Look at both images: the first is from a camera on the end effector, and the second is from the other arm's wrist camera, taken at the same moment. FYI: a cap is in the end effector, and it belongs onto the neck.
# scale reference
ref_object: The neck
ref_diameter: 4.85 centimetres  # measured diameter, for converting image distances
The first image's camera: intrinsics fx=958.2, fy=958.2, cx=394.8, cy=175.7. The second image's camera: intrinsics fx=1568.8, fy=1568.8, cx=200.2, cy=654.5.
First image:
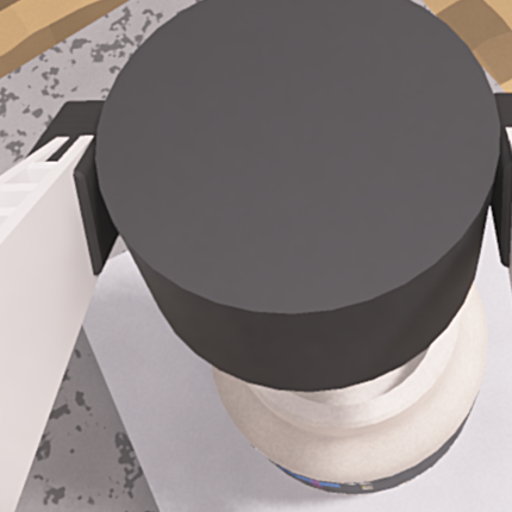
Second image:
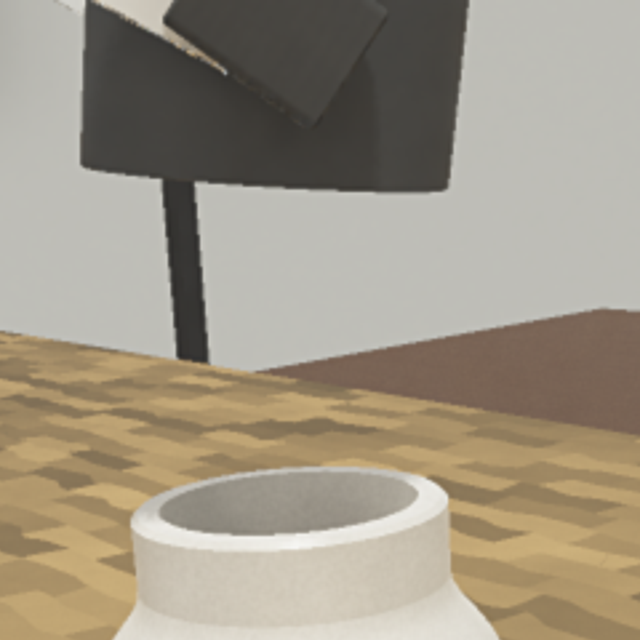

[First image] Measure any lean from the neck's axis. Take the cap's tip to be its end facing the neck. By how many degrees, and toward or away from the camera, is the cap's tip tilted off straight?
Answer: 8 degrees, toward the camera.

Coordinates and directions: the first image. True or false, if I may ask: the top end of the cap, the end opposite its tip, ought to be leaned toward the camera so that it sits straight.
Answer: True

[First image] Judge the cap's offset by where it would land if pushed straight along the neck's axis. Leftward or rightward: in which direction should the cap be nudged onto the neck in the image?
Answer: Rightward

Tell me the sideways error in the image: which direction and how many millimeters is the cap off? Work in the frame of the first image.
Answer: Left, 1.4 mm

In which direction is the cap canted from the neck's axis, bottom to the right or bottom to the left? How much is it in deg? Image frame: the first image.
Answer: 3° left

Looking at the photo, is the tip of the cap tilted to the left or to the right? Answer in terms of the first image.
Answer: To the left.
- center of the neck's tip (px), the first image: (341, 306)
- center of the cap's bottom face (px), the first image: (314, 229)
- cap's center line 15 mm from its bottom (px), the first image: (307, 181)
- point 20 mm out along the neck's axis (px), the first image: (334, 278)
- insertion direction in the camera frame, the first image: [0.01, 0.38, 0.92]
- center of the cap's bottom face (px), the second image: (263, 177)
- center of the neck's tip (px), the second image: (287, 501)
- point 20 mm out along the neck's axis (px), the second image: (278, 370)
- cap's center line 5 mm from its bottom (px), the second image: (266, 140)
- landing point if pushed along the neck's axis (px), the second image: (285, 499)
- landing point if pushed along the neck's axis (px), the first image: (334, 307)

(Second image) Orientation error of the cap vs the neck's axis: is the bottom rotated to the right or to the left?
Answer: left
